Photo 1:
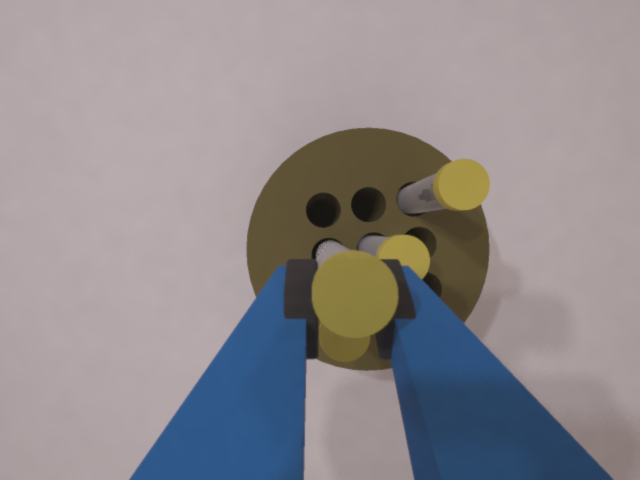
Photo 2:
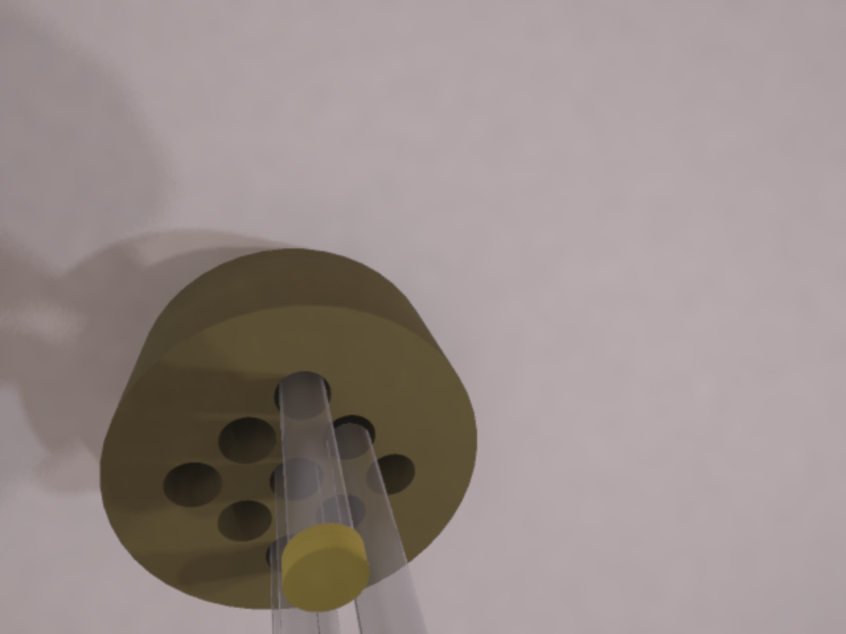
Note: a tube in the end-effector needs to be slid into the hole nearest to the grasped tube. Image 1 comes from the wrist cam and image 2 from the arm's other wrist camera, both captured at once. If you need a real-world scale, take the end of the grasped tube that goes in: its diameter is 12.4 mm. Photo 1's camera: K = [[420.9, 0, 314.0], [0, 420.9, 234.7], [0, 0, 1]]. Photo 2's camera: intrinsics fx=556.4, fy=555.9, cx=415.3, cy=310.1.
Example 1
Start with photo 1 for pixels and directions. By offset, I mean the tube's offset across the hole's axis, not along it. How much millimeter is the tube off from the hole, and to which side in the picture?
0.7 mm to the right
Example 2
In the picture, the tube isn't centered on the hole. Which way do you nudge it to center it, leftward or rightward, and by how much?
Leftward, 0.7 mm
